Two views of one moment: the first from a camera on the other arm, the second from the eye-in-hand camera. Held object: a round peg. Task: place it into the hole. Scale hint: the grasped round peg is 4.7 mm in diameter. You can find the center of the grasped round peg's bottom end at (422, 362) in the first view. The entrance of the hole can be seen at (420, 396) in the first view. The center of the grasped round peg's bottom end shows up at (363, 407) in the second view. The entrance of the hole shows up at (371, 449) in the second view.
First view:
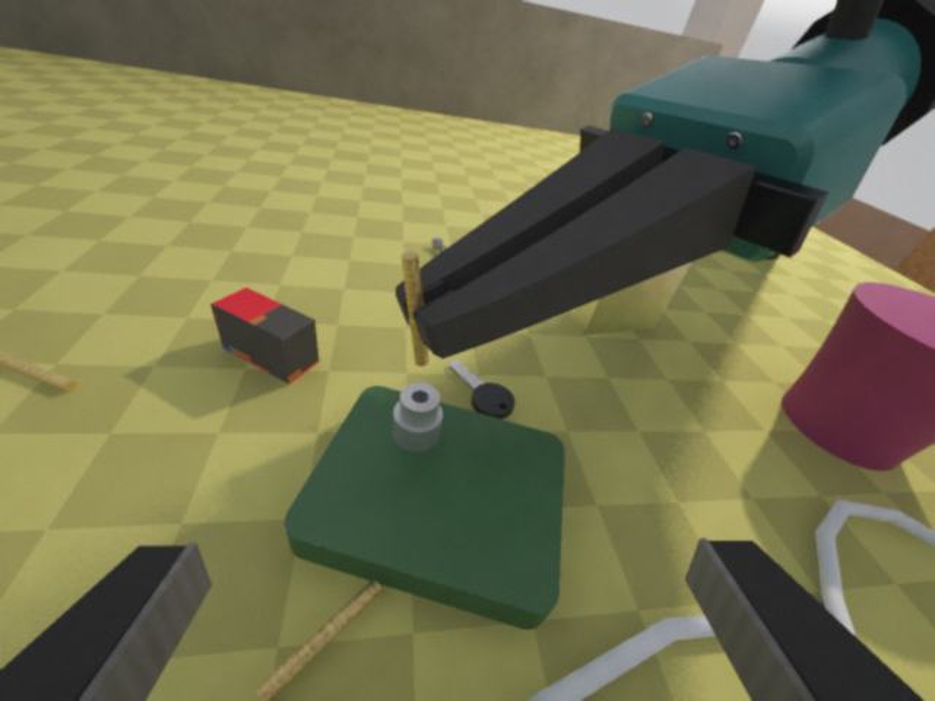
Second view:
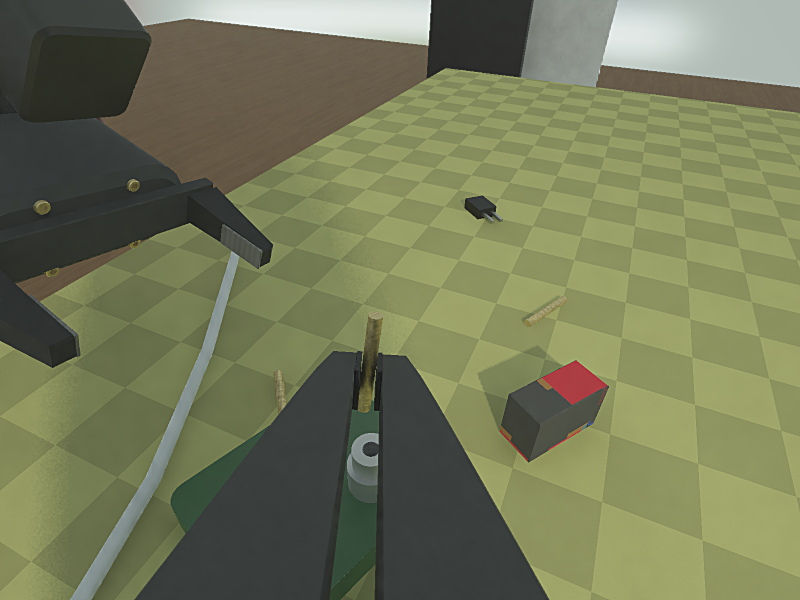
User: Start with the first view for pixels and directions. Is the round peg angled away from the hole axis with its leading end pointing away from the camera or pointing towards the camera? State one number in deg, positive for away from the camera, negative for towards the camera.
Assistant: -1
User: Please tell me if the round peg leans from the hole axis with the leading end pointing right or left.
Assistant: right
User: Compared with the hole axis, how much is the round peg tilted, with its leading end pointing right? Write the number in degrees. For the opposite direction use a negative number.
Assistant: 10
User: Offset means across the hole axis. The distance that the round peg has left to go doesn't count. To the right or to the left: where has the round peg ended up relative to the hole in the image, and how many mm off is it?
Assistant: To the left, 0.8 mm
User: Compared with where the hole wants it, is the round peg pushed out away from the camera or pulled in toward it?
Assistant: Pulled in
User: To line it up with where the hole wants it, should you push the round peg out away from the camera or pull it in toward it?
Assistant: Push out
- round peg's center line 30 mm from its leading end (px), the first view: (412, 281)
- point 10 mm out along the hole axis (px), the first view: (422, 377)
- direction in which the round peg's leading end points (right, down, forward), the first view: [0.02, 0.78, 0.62]
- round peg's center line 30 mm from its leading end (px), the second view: (372, 336)
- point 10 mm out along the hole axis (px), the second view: (370, 432)
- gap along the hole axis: 20.0 mm
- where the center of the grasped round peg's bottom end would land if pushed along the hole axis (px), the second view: (364, 443)
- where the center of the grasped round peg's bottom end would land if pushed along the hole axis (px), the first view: (417, 403)
